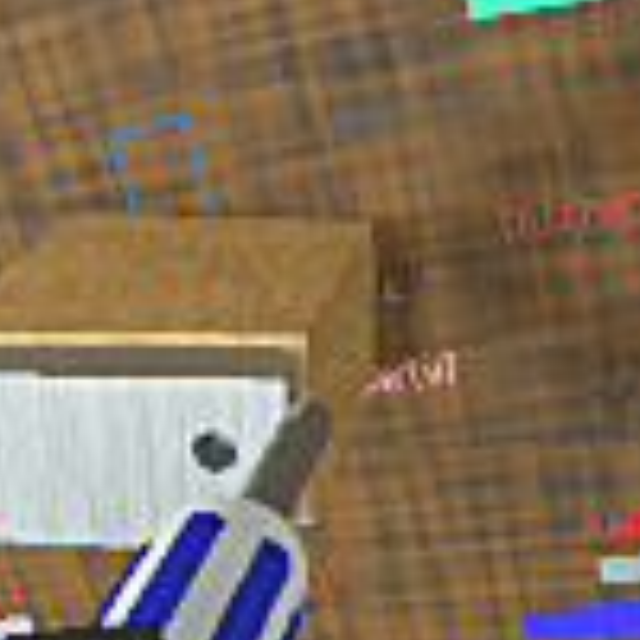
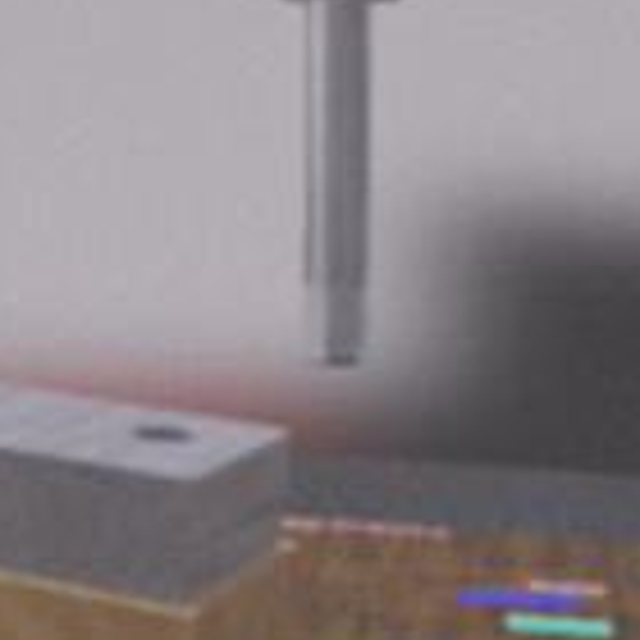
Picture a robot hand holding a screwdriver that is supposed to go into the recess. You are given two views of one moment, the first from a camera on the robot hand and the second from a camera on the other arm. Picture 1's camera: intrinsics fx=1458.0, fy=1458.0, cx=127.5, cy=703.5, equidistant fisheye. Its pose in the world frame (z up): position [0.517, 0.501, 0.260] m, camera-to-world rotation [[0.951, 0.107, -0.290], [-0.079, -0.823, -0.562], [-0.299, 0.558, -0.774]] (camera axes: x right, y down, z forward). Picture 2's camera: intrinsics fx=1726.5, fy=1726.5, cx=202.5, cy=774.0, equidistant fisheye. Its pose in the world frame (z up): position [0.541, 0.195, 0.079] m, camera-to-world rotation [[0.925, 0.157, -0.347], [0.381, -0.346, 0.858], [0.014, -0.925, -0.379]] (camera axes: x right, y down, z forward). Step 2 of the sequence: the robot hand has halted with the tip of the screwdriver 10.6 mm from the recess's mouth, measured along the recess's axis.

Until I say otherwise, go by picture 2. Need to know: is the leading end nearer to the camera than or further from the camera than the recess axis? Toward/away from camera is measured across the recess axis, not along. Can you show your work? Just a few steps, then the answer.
Picture 2: leading end at (335, 361), recess at (162, 434)
Picture 1: leading end at (310, 418), recess at (214, 452)
Let g be the gap along the axis, d the offset away from picture 2's camera, and s the offset to the right in picture 2
s ≈ 21.3 mm
In picture 2 it looks 11.1 mm out along the axis: 0.98 g + 0.22 d - 0.01 s = 11.1
In picture 1 it looks -11.3 mm out along the axis: 0.46 g - 0.64 d - 0.62 s = -11.3
Solving: g = 10.5 mm, d = 4.6 mm
Answer: Further

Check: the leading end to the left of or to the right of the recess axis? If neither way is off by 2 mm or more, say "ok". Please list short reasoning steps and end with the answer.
Leading end at (335, 361), recess at (162, 434)
Gap along the axis ≈ 10.6 mm
Pushed straight in, it lands at (327, 441)
Its miss has a component of 165.1 px to the right
Scale that way ≈ 7.75 px/mm
Offset = 165.1 / 7.75 = 21.3 mm
Answer: Right

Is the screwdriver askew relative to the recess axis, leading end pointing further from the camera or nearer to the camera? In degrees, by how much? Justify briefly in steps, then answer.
If it were straight, the screwdriver would be seen about 80° from end-on
It's seen about 82° from end-on
Its back end leans 82 - 80 = 2° further from the camera, so its leading end points nearer to the camera
Answer: 2° nearer

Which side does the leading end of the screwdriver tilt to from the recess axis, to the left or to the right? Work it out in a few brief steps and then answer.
Leading end at (335, 361)
30 mm back along its center line: (338, 130)
If it were straight, that would be at (358, 131)
The difference has a component of 19.8 px to the left
At about 7.96 px/mm, that's 19.8 / 7.96 = 2.5 mm
Its back end leans asin(2.5 / 30) = 5° that way, so its leading end points to the right
Answer: Right

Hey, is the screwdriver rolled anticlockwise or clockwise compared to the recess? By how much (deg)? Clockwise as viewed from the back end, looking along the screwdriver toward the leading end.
Can't tell exactly from this view: probably between 21° clockwise and 13° anticlockwise. A closer look or another angle would help.
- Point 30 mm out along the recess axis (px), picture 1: (180, 531)
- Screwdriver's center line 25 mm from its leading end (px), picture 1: (275, 484)
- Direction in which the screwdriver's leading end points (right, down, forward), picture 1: [0.32, -0.55, 0.77]
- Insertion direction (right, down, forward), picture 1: [0.23, -0.56, 0.79]
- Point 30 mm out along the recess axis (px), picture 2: (180, 201)
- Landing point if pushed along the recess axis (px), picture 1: (318, 393)
